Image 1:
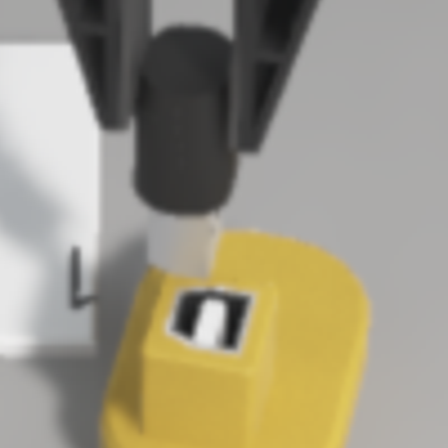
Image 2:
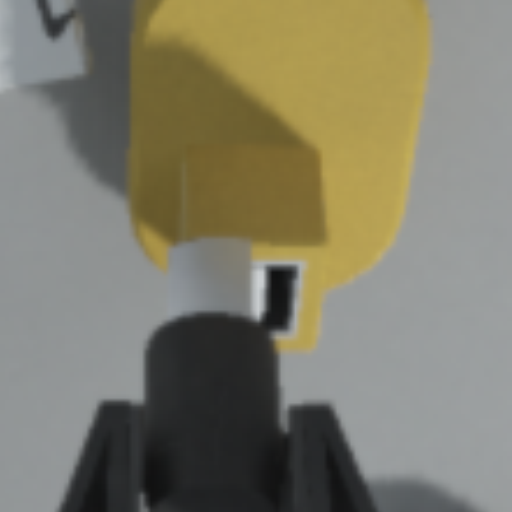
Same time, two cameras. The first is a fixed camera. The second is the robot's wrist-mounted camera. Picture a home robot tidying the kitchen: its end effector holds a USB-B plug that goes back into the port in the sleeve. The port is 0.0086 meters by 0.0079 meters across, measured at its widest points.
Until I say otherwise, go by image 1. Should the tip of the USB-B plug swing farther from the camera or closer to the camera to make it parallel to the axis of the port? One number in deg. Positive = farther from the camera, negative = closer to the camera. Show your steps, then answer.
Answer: If it were straight, the USB-B plug would be seen about 44° from end-on
It's seen about 43° from end-on
Its rear end leans 44 - 43 = 1° closer to the camera, so its tip points farther from the camera
So: -1
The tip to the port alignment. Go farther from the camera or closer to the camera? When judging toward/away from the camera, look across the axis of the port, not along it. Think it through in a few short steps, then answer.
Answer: Image 1: tip at (183, 251), port at (209, 317)
Image 2: tip at (208, 270), port at (252, 299)
Let g be the gap along the axis, d the offset away from image 1's camera, and s the offset to the right in image 1
s ≈ -3.2 mm
In image 1 it looks 7.4 mm out along the axis: 0.68 g + 0.74 d = 7.4
In image 2 it looks -2.8 mm out along the axis: 0.67 g - 0.74 d - 0.06 s = -2.8
Solving: g = 3.3 mm, d = 7.0 mm
So: closer
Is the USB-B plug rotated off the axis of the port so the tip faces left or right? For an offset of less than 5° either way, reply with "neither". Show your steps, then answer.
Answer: Tip at (183, 251)
30 mm back along its center line: (188, 64)
If it were straight, that would be at (189, 63)
The difference has a component of 0.6 px left
At about 9.02 px/mm, that's 0.6 / 9.02 = 0.1 mm
Its rear end leans asin(0.1 / 30) = 0° that way
So: neither
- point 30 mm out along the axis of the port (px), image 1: (216, 131)
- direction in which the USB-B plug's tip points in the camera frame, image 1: [0.01, 0.78, 0.63]
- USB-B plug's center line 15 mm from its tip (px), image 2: (211, 388)
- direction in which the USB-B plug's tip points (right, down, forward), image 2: [0.01, -0.74, 0.67]
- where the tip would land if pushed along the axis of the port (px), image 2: (208, 246)
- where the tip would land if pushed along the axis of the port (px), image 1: (183, 271)
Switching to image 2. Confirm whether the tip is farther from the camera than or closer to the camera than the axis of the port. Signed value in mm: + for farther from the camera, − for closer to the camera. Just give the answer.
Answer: -6.7
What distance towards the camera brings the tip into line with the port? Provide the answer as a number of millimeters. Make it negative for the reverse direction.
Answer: -6.7
